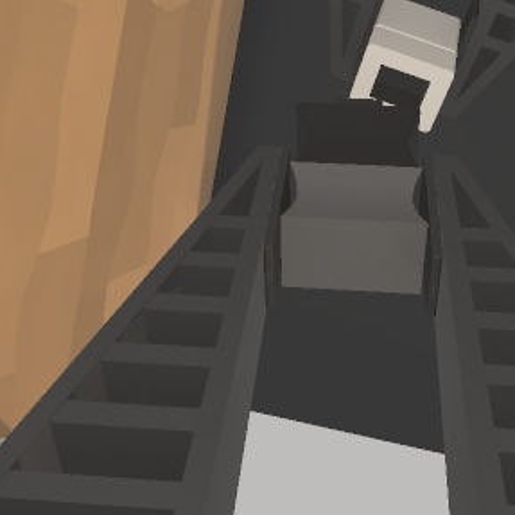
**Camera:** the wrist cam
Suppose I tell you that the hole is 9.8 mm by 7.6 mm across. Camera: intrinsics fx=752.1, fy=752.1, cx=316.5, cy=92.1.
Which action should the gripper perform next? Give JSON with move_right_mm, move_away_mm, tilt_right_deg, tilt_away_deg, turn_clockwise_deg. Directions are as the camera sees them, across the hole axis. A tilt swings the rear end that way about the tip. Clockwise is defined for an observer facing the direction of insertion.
{"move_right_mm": 6.2, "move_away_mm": -2.7, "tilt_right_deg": -8, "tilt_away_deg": 3, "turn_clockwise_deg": 15}
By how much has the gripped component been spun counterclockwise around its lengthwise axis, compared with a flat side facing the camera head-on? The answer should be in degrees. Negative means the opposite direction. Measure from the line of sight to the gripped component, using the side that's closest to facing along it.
0
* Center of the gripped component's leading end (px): (358, 112)
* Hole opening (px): (399, 89)
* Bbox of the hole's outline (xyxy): [368, 64, 431, 113]
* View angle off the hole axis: 31 degrees
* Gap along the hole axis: 7 mm
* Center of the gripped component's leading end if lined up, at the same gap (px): (394, 109)
